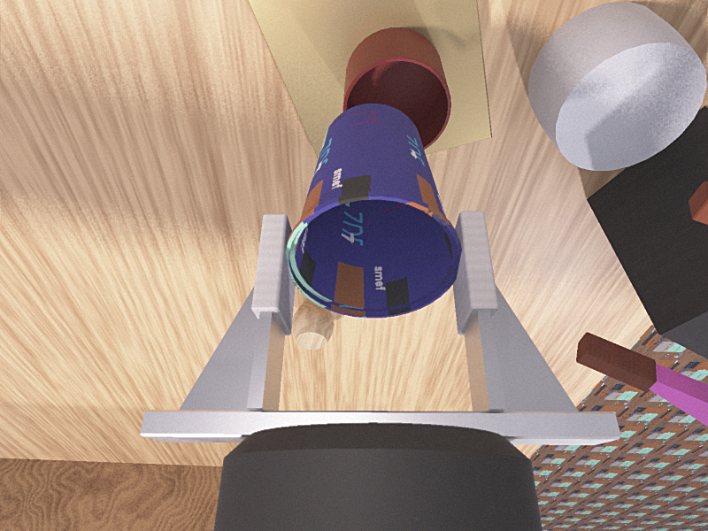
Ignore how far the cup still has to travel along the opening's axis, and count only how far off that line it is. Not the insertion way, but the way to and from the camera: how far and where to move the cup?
5.4 mm closer to the camera
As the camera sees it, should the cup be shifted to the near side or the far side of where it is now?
the near side
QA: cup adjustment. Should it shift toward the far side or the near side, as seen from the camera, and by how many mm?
Near side, 5.4 mm
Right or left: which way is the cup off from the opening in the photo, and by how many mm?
Left, 10.2 mm
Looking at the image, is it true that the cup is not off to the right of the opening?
Yes
